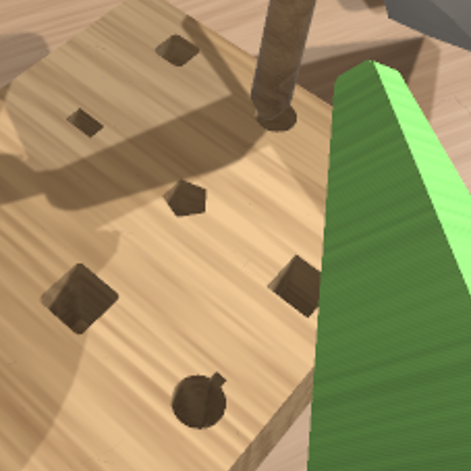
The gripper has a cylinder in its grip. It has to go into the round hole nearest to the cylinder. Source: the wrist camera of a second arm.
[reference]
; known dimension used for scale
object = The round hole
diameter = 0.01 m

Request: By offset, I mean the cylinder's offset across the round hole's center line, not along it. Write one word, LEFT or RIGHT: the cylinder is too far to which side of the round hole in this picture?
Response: LEFT
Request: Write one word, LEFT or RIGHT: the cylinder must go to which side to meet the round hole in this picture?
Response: RIGHT
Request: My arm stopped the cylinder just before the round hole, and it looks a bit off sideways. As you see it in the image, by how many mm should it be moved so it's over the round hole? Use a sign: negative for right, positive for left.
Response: -2.0 mm
